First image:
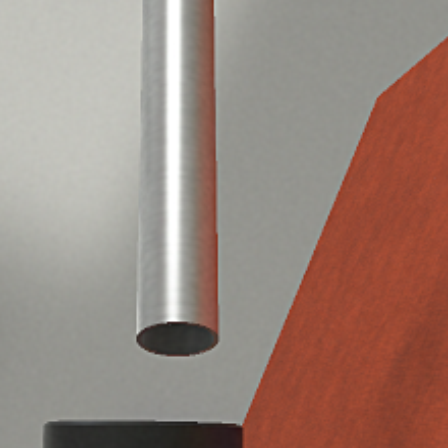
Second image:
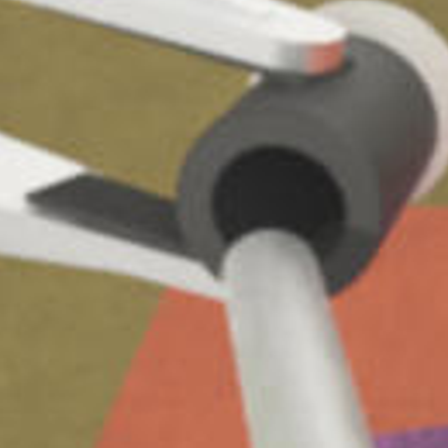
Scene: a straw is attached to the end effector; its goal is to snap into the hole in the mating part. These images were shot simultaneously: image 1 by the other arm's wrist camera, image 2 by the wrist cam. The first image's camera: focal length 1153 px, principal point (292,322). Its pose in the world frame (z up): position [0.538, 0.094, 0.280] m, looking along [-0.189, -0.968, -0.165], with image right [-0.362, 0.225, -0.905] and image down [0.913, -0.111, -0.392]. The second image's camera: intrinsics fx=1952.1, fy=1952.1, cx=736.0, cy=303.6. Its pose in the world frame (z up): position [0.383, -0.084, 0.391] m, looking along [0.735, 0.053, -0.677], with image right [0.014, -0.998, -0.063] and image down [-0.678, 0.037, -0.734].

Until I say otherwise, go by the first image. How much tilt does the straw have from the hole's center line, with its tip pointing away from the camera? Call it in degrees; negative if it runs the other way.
-19
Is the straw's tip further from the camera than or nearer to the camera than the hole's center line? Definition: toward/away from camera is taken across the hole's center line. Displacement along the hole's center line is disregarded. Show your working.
The first image: tip at (177,339), hole at (144,423)
The second image: tip at (270,274), hole at (278,210)
Let g be the gap along the axis, d the offset away from the first image's camera, and s the offset to the right in the first image
s ≈ 3.3 mm
In the first image it looks 9.1 mm out along the axis: 1.0 g - 0.03 d = 9.1
In the second image it looks 3.1 mm across the axis (right is positive): 0.81 d + 0.59 s = 3.1
Solving: g = 9.1 mm, d = 1.4 mm
Final answer: Further
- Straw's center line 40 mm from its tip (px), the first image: (178,45)
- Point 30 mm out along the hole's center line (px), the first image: (151,146)
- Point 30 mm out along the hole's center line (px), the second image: (189,324)
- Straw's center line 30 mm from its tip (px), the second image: (301,401)
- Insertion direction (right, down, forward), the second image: [0.04, -0.37, 0.93]
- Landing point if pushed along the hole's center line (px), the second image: (293,242)
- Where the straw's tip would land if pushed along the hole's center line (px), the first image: (175,424)
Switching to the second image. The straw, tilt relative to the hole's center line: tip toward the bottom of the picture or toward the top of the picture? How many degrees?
0°
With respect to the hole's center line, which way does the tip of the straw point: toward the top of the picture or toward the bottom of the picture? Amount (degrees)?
0°
